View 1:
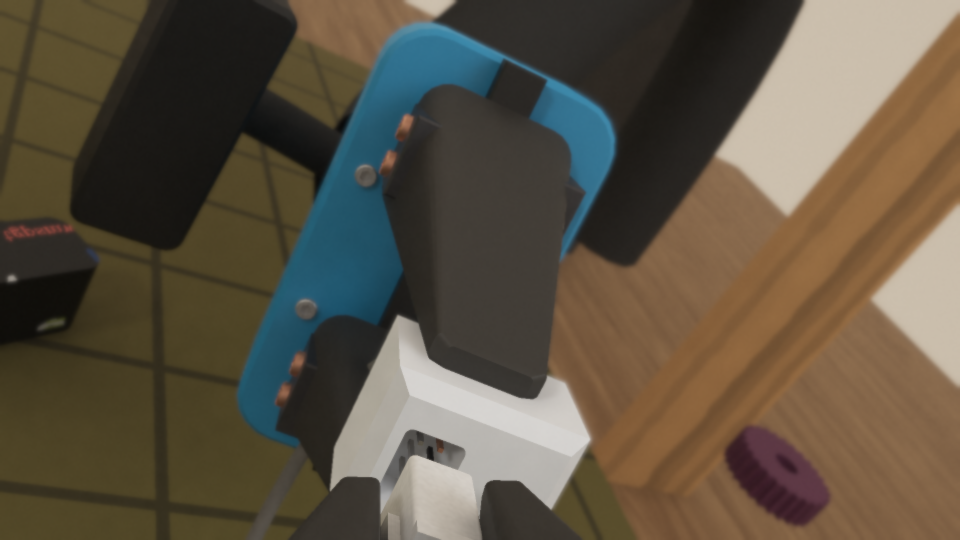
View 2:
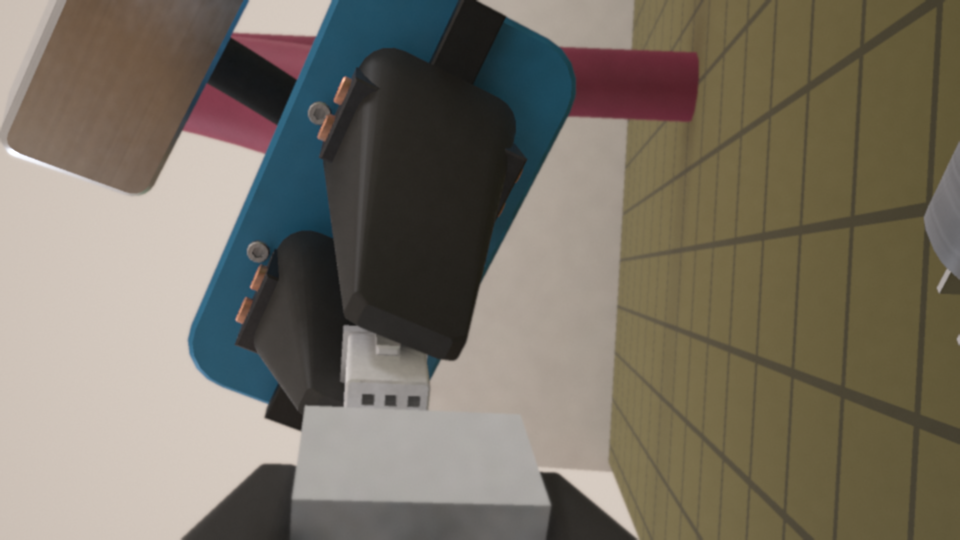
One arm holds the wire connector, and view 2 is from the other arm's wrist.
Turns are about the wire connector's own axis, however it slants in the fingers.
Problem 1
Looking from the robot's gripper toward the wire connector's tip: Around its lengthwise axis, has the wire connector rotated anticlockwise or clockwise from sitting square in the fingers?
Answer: Clockwise
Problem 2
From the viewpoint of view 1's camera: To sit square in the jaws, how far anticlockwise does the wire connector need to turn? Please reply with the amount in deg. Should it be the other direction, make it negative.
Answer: 20.4
